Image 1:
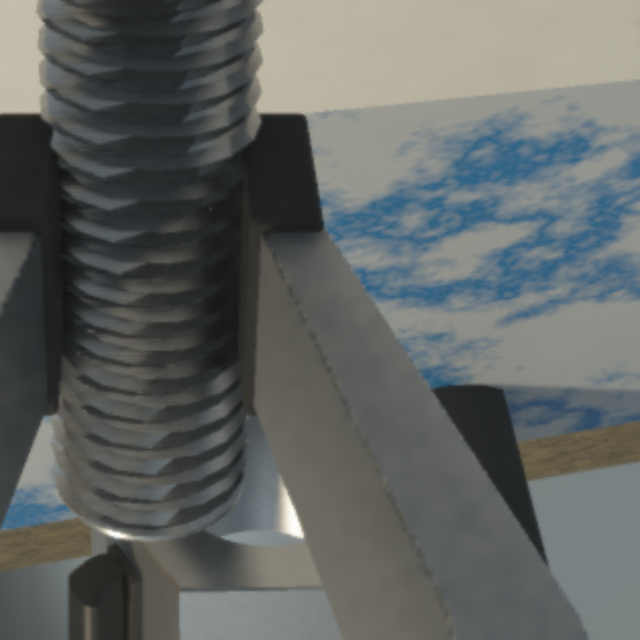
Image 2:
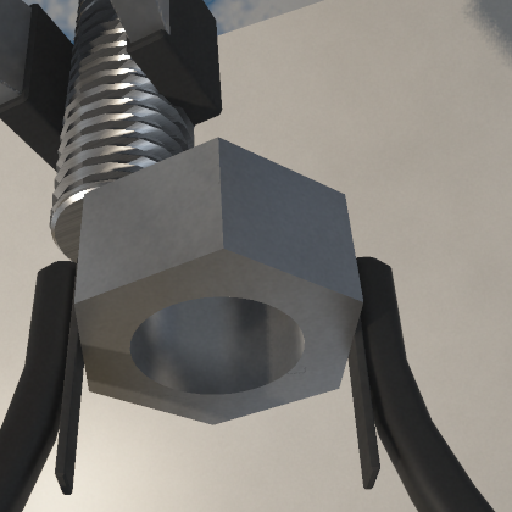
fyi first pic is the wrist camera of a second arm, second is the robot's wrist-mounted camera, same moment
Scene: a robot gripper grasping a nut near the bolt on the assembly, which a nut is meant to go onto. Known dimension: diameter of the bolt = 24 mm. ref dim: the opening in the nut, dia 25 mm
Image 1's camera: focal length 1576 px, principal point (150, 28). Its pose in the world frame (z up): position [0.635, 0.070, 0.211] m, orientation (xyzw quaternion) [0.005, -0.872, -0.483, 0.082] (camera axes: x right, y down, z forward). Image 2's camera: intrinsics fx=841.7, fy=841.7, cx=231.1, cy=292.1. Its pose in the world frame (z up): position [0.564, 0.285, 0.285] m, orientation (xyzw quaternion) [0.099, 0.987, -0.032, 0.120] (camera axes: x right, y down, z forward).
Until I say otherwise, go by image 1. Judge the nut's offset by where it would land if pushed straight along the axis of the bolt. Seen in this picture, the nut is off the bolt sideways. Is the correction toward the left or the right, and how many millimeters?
Toward the left, 14.2 mm
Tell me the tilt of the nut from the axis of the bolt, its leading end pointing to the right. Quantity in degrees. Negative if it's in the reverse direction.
-1
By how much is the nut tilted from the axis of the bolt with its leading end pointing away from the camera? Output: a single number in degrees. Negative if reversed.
1
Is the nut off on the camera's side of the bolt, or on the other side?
the other side
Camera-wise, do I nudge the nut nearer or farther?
nearer
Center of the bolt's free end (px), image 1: (150, 476)
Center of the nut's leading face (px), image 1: (265, 474)
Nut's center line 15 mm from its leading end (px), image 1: (264, 566)
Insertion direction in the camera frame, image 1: [0.00, -0.90, -0.44]
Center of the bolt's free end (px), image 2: (122, 237)
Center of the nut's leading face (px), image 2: (213, 242)
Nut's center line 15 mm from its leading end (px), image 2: (216, 319)
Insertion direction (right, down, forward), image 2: [-0.03, -0.81, 0.59]
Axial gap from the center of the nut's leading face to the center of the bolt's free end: 3.7 mm
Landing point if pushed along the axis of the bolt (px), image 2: (213, 224)
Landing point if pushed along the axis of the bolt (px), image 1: (266, 451)
